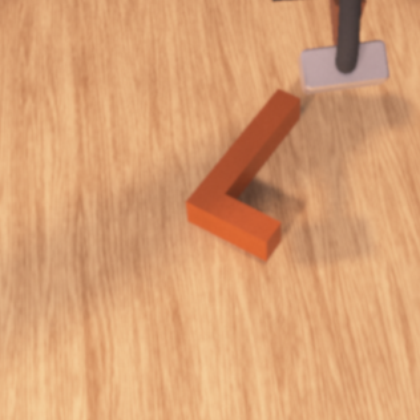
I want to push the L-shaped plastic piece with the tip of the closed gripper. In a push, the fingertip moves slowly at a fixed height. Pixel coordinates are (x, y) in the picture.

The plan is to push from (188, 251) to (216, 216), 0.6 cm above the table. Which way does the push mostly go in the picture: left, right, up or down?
up

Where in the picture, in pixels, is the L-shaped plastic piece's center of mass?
(245, 176)

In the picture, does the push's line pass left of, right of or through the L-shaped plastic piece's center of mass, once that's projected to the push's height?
Through it

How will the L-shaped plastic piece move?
It slides along with almost no turn.
